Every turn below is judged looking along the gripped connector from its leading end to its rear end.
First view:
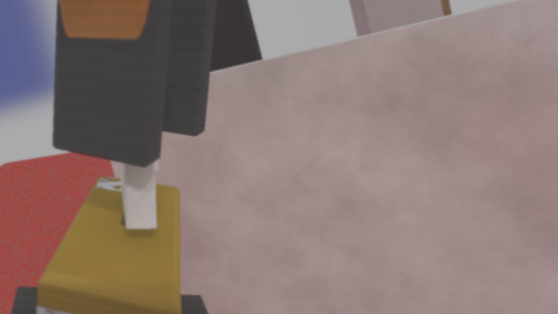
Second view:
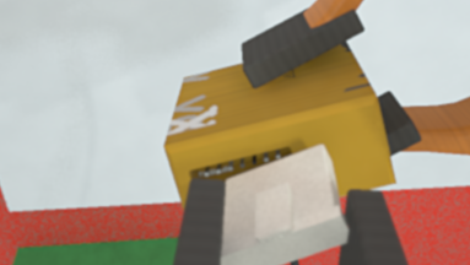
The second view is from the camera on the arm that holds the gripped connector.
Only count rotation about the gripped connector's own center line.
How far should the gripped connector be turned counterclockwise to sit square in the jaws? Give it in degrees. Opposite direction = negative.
29
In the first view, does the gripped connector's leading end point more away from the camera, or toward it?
away
